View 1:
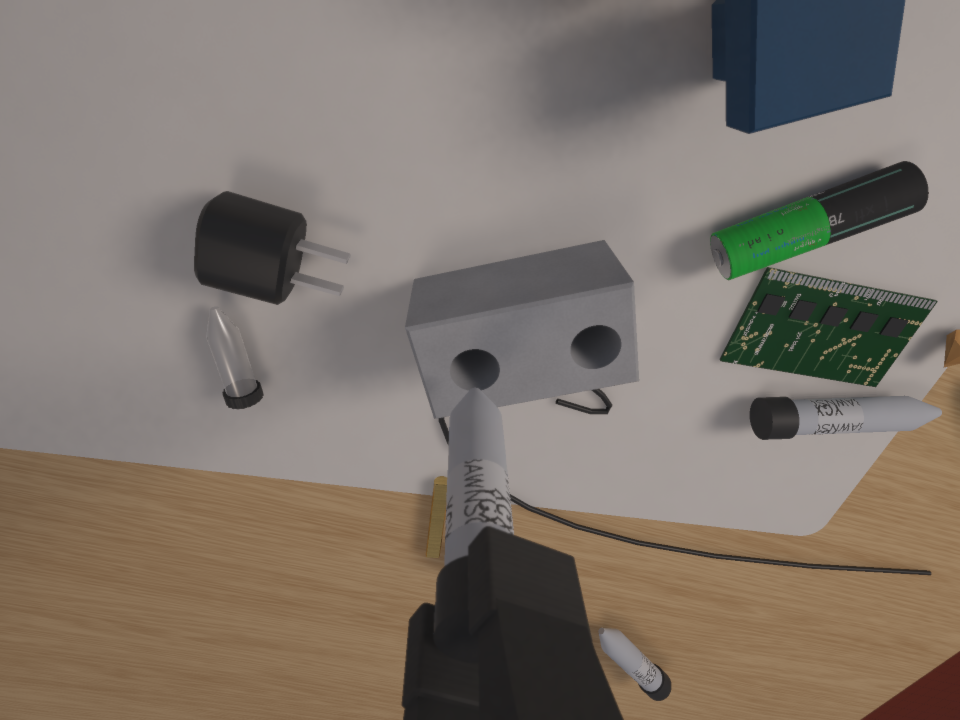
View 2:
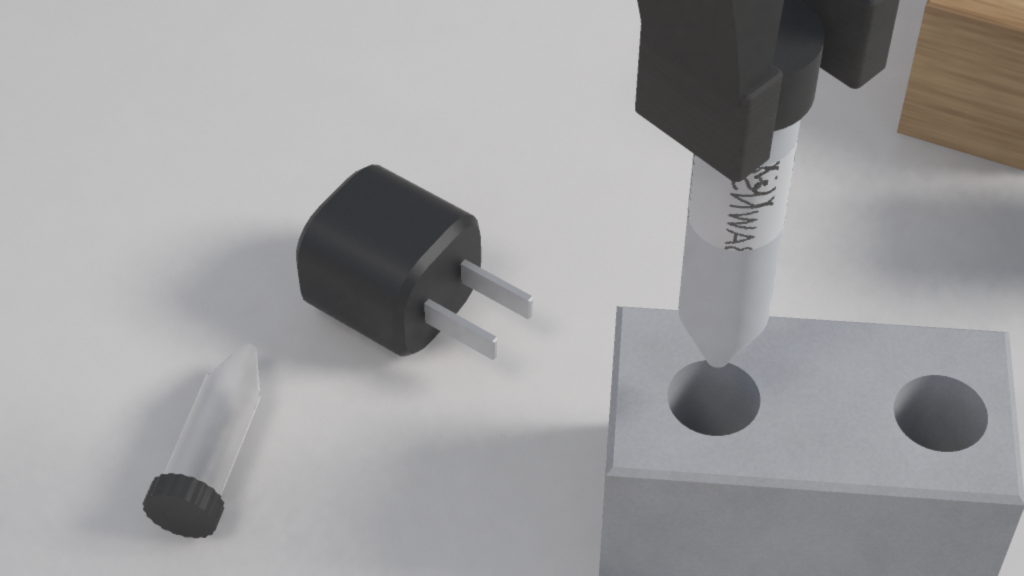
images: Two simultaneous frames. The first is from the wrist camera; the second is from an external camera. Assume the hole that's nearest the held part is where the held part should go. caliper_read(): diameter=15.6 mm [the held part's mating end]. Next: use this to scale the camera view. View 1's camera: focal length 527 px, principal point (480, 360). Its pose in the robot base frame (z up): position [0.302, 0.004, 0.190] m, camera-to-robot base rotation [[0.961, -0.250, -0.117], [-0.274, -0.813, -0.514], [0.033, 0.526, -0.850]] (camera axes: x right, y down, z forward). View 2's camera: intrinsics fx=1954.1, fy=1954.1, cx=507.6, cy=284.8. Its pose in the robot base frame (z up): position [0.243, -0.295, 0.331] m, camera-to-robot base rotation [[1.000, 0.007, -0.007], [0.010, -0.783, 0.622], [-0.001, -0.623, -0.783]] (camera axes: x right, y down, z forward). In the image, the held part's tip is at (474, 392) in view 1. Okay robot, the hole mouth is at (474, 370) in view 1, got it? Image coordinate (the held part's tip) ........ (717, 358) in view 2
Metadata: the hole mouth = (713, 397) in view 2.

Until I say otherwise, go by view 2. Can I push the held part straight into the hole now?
Yes. It's lined up and straight, so push it straight in.
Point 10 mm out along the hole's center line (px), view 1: (475, 387)
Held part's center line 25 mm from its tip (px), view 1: (476, 444)
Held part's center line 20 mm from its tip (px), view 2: (726, 288)
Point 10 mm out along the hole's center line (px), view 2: (718, 364)
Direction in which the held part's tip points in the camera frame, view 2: [0.01, 0.62, 0.78]
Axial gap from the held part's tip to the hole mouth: 12.3 mm
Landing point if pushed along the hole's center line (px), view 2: (711, 398)
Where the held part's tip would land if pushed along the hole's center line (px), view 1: (474, 371)
